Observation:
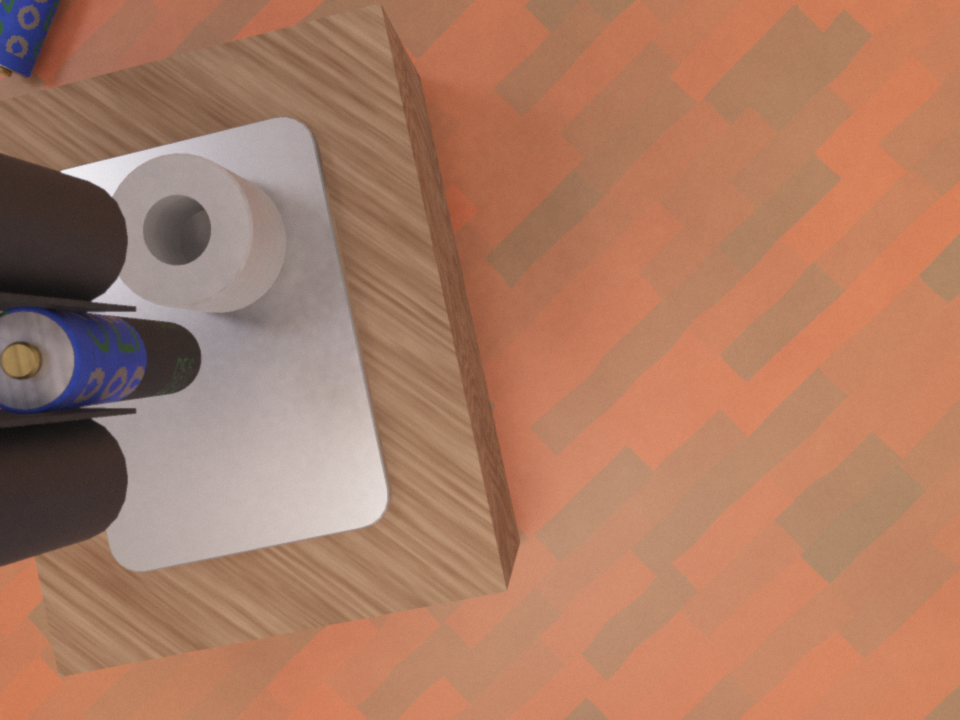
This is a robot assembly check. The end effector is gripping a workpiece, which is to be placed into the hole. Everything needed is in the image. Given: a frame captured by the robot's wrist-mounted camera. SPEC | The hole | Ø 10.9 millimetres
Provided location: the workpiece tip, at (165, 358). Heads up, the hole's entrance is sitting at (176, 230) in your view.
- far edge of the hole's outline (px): (143, 224)
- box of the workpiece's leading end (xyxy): [130, 323, 200, 392]
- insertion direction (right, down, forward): [0.10, 0.00, 1.00]
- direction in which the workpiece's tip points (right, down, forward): [-0.03, -0.01, 1.00]
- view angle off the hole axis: 24.7°
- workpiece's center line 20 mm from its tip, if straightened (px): (94, 358)
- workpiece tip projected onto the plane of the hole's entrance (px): (190, 358)

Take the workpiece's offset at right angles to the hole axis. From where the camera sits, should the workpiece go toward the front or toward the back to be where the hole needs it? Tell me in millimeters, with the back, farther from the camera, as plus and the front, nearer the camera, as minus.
+5.3 mm

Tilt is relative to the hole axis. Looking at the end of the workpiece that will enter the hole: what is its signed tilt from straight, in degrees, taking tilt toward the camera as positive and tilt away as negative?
-7.2°

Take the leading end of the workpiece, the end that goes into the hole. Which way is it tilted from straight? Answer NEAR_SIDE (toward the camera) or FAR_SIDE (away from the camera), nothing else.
FAR_SIDE
